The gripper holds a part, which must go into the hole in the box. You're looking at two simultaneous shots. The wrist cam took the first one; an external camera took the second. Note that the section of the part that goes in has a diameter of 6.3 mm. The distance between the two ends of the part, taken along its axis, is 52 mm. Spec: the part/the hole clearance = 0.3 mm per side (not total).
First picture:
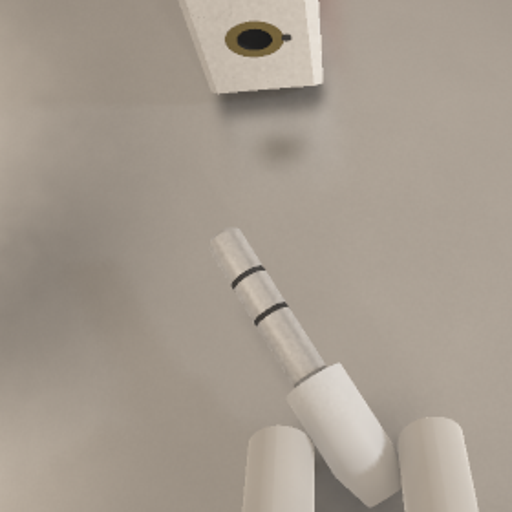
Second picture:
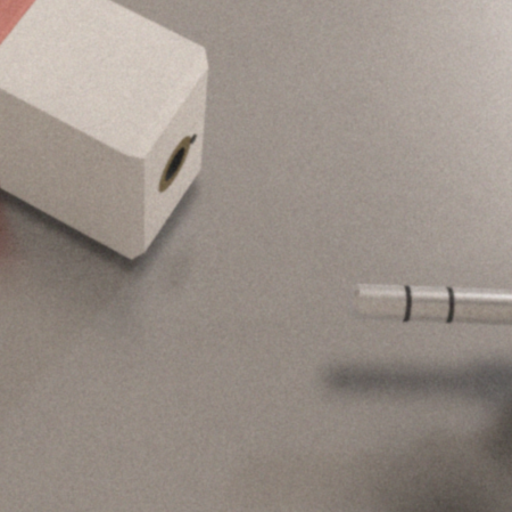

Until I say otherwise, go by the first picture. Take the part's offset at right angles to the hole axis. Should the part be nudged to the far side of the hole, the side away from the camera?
No
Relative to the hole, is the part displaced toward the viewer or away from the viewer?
Away from the viewer
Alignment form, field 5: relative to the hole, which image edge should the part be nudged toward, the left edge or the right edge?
Right edge
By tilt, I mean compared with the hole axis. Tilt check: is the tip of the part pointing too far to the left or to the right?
left
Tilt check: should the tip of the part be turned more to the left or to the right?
right
